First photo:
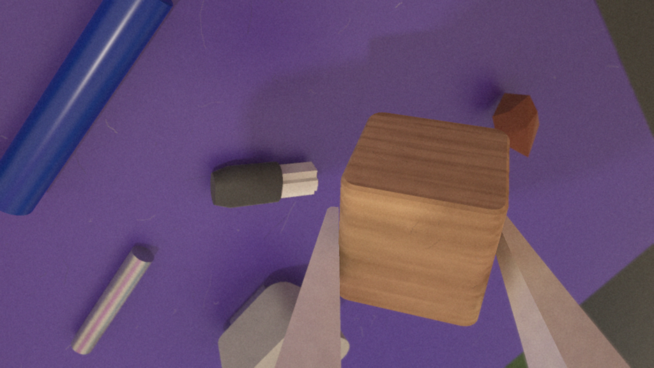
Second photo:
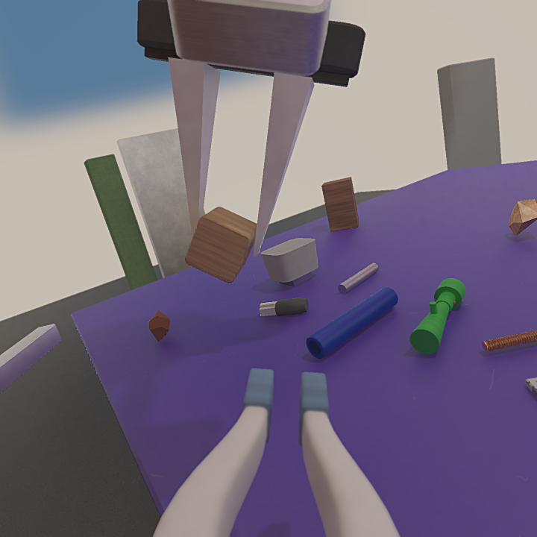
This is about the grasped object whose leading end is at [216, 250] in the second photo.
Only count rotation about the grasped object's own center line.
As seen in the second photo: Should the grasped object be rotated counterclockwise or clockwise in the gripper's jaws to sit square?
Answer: counterclockwise
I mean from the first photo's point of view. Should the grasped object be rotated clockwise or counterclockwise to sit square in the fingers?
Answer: counterclockwise
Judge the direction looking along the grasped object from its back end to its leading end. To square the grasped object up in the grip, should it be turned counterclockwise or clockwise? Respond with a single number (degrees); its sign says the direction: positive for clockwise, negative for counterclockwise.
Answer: +15
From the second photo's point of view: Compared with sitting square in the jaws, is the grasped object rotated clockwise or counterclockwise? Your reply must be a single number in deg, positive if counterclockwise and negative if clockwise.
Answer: -15
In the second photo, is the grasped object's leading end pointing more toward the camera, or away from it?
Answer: toward
